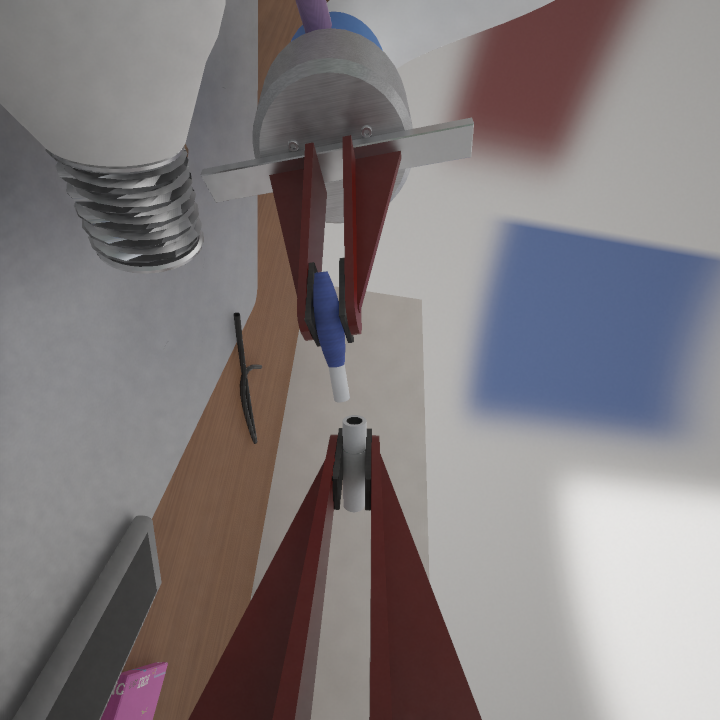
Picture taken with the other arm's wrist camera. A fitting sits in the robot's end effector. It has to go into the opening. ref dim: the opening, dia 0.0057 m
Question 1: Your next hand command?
Swing the fitting's rear end 8° right and 5° closer to the camera, pivoting on its tip. Move the fitting 4.3 mm right. Then slide it straight in.
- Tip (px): x=342, y=399
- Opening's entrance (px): x=354, y=420
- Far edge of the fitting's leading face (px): x=342, y=396
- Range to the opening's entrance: 13.3 cm
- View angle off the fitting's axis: 70°
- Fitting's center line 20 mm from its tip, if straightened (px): x=341, y=343
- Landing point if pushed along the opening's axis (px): x=342, y=421
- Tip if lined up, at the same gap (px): x=354, y=398
